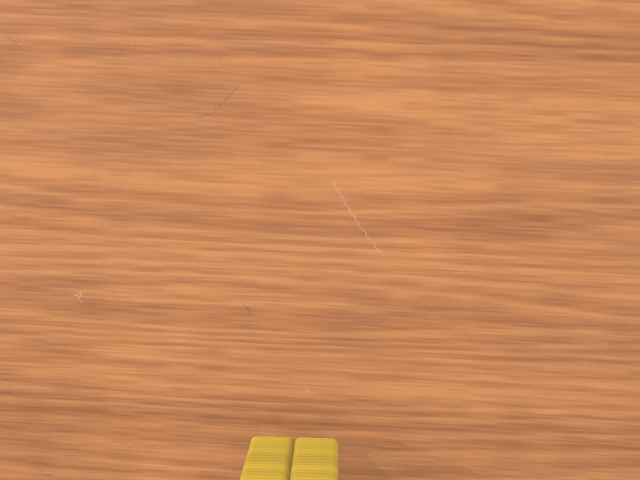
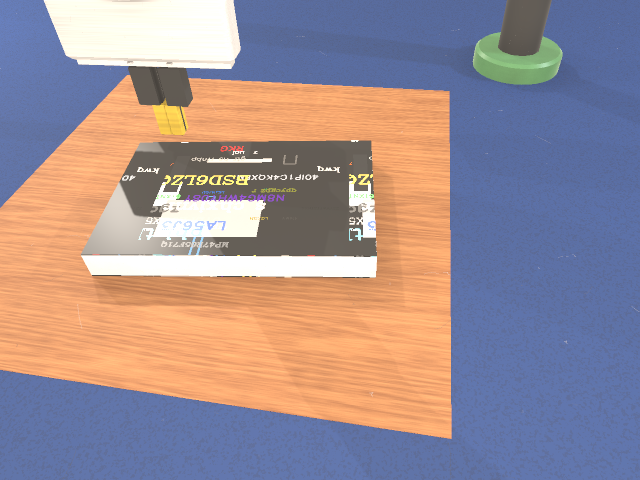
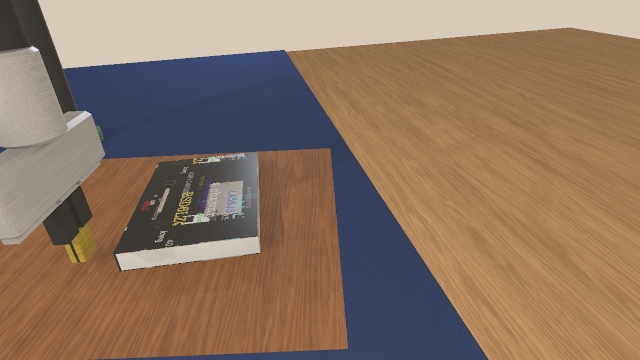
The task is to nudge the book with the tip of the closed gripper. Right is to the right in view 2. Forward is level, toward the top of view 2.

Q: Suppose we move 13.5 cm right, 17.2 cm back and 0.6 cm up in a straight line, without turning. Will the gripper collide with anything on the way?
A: Yes.
